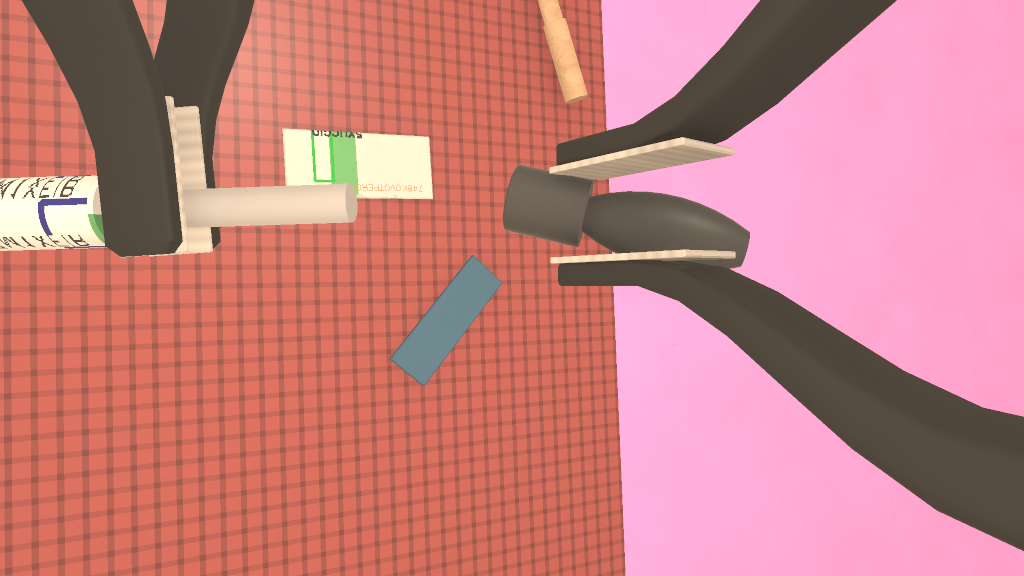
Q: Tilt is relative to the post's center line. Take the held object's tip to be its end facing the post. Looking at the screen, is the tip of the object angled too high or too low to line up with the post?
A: Too high
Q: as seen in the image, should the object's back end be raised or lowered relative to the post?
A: it should be raised.
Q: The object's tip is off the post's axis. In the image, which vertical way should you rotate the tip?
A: Down
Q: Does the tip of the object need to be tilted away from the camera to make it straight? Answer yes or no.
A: no
